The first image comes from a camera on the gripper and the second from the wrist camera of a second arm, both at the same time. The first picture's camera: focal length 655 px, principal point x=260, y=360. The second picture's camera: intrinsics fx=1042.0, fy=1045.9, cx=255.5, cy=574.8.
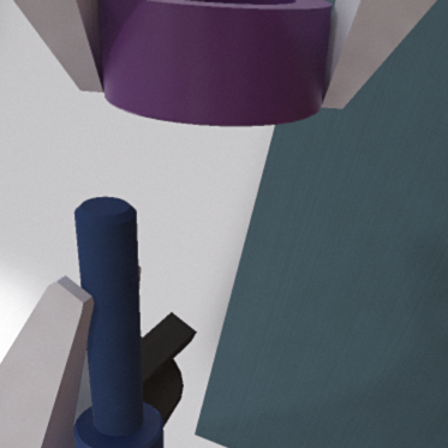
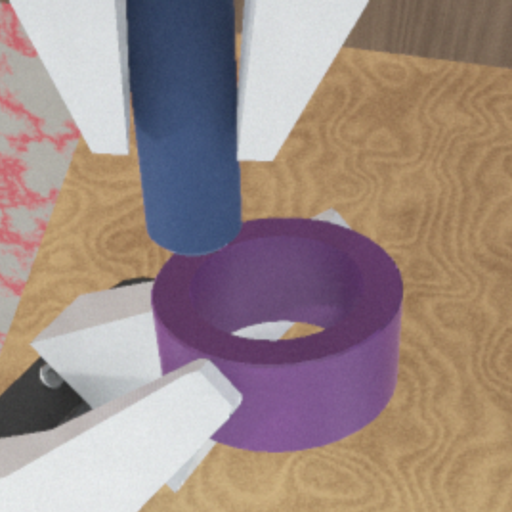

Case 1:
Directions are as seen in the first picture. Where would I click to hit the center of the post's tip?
x=105, y=205
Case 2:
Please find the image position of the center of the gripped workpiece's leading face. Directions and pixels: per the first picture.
x=214, y=100
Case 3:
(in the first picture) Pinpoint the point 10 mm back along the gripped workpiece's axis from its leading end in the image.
x=215, y=20
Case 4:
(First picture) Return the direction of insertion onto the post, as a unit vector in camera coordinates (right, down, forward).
[-0.08, 0.81, 0.58]
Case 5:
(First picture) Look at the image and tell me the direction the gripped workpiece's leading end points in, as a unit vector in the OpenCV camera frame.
[-0.06, 0.84, 0.54]
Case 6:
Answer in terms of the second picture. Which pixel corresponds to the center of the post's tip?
x=195, y=233
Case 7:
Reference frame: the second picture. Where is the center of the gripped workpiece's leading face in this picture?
x=276, y=285
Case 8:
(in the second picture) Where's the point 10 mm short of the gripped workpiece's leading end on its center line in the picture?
x=279, y=352
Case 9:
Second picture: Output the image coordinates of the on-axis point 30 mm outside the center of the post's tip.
x=211, y=450
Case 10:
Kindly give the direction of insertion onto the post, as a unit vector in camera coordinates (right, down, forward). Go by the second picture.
[-0.02, -0.62, -0.79]
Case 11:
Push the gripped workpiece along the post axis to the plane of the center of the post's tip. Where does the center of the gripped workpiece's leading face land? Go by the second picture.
x=275, y=156
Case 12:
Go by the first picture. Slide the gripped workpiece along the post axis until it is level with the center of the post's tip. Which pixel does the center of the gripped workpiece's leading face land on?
x=210, y=210
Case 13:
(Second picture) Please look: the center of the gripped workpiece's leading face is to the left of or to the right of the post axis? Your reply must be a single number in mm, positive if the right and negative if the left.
9
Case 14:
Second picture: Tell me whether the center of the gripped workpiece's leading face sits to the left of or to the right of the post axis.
Right
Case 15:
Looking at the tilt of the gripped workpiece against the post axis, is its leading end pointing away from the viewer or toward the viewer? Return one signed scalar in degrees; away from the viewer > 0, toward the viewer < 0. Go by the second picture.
2
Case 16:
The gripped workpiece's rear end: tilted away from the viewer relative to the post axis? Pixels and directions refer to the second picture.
No
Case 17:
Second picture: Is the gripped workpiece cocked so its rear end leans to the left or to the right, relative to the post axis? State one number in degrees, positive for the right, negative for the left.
2
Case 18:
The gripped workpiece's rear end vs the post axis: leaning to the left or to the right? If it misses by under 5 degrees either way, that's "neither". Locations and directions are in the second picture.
neither
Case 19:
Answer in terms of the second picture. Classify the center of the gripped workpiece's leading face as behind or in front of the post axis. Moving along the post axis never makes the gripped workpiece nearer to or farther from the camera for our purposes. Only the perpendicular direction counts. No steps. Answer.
Behind
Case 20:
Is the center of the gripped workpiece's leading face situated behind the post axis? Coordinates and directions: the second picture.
Yes
